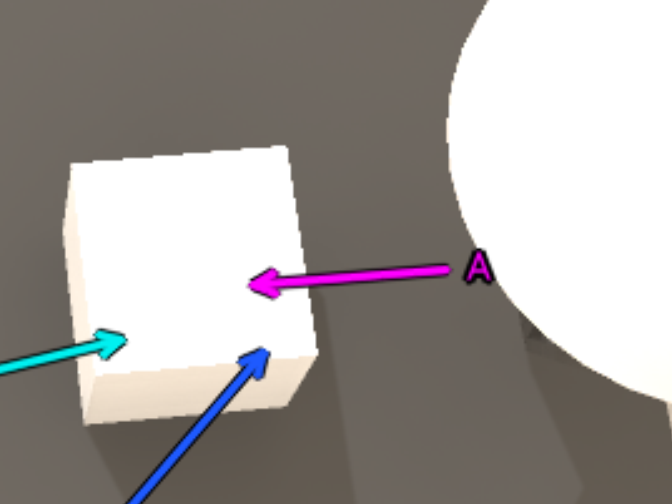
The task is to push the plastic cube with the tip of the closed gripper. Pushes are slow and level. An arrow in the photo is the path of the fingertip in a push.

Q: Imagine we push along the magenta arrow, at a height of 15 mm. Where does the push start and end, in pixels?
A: From (446, 269) to (254, 284)

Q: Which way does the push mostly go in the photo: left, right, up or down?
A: left

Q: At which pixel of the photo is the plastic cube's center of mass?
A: (182, 289)

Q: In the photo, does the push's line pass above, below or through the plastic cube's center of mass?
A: Through it

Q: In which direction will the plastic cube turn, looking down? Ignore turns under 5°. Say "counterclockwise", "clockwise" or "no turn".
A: no turn
